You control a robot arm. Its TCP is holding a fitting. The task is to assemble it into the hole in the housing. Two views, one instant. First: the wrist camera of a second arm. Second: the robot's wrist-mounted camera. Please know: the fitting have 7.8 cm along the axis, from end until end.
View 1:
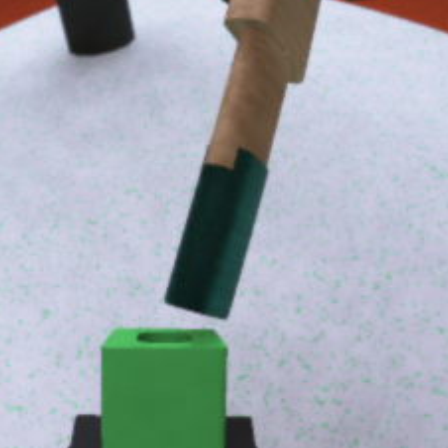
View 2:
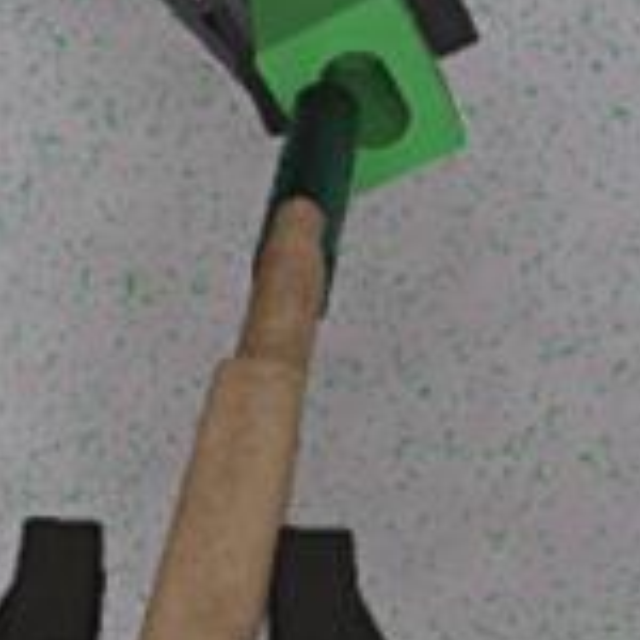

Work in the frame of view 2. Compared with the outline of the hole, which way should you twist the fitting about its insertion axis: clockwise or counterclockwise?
Twist it counterclockwise.
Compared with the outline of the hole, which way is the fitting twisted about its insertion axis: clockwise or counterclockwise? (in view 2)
It's twisted clockwise.
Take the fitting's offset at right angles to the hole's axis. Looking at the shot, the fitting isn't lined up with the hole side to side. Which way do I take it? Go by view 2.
Right
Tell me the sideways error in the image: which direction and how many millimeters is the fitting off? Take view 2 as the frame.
Left, 4.4 mm
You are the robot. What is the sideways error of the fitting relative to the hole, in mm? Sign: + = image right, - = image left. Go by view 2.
-4.4 mm
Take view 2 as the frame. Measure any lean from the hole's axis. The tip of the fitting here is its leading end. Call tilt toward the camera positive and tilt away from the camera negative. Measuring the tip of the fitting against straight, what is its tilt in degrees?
+6°
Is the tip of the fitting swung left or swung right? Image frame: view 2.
It's swung right.
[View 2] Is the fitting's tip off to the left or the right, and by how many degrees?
The right, 15°
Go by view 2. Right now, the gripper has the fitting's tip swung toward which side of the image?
Right
